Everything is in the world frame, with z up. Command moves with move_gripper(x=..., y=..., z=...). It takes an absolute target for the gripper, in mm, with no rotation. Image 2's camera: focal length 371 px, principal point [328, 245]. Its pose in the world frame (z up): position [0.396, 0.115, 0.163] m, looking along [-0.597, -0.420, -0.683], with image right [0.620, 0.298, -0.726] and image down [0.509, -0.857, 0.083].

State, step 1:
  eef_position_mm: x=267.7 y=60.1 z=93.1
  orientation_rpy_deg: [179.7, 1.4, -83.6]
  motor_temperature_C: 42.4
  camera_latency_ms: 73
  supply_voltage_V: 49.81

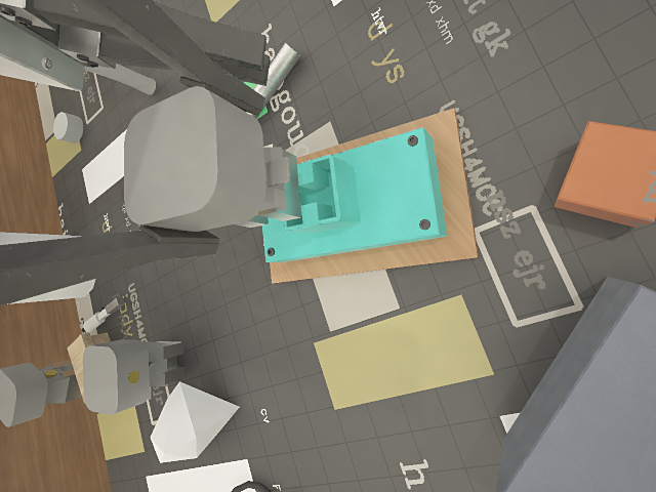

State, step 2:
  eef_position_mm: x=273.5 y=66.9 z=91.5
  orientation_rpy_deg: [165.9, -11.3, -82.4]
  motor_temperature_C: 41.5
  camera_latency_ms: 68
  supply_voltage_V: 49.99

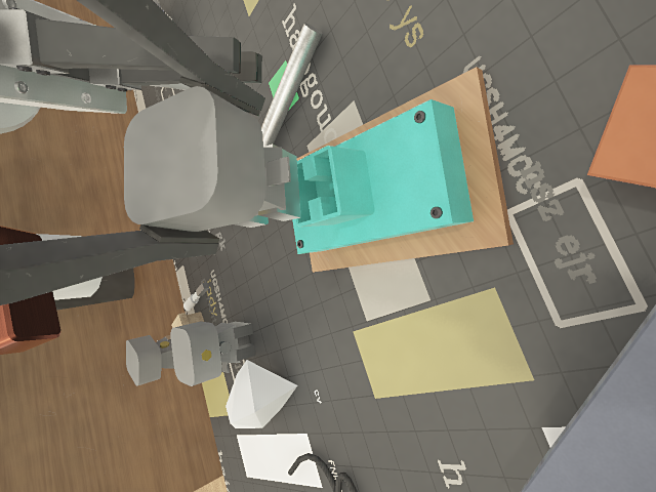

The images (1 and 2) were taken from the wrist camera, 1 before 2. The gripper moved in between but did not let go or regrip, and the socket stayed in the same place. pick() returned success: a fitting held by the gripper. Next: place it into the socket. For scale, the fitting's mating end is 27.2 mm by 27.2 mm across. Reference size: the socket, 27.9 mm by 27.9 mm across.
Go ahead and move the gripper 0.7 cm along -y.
move_gripper(x=273.5, y=59.9, z=91.5)
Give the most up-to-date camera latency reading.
68 ms
